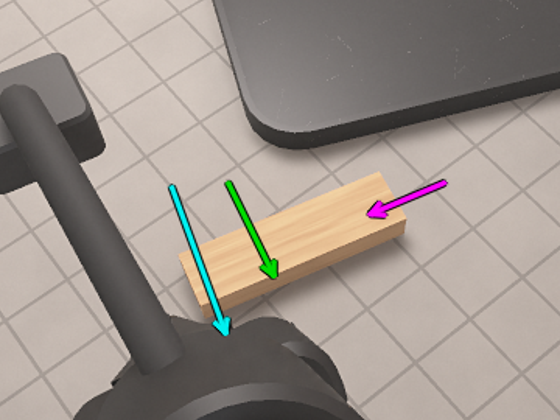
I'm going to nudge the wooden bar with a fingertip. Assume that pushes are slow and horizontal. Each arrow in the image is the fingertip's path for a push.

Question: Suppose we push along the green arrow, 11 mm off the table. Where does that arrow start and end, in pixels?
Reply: From (228, 183) to (273, 275)

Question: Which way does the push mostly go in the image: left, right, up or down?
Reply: down

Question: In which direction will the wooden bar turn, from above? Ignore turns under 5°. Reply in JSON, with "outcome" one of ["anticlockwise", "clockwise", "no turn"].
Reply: {"outcome": "anticlockwise"}
